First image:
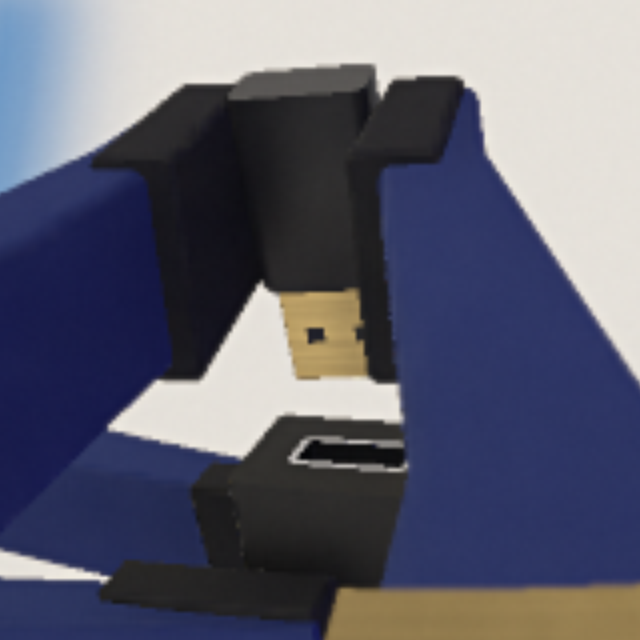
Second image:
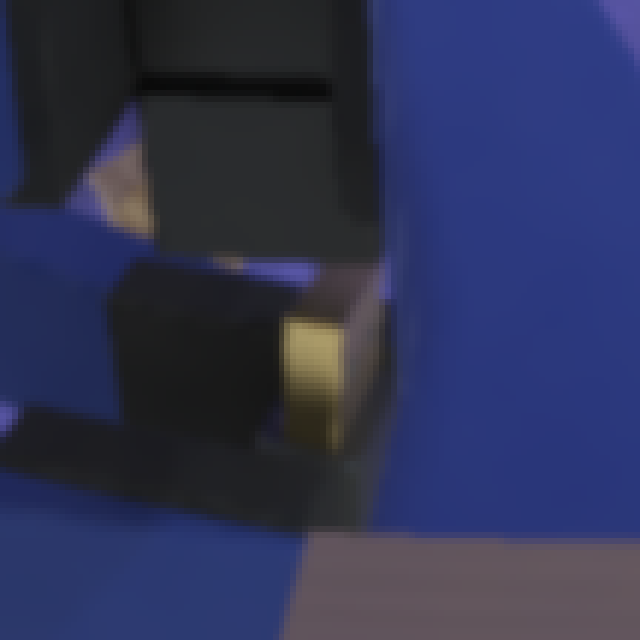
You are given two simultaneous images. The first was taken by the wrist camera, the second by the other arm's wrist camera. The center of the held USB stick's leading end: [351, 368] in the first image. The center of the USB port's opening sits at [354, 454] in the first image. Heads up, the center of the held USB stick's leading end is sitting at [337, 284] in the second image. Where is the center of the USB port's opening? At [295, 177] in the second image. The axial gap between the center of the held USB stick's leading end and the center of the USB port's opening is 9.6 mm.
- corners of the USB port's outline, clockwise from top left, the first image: [310, 440], [413, 447], [401, 468], [294, 460]
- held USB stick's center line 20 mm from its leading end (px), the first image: [322, 205]
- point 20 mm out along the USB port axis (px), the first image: [333, 289]
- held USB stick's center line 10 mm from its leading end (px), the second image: [331, 386]
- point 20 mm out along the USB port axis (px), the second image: [316, 389]
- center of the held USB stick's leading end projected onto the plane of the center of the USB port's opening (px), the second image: [328, 179]
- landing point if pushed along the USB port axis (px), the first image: [361, 443]
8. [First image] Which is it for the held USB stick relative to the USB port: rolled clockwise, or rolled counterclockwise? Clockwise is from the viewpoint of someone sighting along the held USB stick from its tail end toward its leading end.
counterclockwise
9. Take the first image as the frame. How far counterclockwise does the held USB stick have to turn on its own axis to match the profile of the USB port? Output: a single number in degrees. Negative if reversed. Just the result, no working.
-9
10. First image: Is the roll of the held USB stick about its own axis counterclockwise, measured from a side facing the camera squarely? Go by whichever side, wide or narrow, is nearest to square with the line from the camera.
no
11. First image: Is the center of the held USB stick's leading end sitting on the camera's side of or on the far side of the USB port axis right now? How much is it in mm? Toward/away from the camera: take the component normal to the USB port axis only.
2.4 mm to the far side
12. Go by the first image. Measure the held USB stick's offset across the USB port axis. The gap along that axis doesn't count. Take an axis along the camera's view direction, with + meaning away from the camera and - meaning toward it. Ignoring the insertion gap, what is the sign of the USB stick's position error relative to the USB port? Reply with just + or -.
+
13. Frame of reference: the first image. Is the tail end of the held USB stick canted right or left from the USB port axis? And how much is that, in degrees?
3° left
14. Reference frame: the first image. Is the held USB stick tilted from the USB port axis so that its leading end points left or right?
right
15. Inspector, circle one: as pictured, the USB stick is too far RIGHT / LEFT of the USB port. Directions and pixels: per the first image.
Right
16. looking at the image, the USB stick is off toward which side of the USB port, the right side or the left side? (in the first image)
the right side
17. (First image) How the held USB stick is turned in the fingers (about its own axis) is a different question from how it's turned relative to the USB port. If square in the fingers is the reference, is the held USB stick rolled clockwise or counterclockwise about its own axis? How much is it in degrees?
0°
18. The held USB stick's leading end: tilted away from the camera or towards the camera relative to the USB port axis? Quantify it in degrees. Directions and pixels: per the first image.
6° away
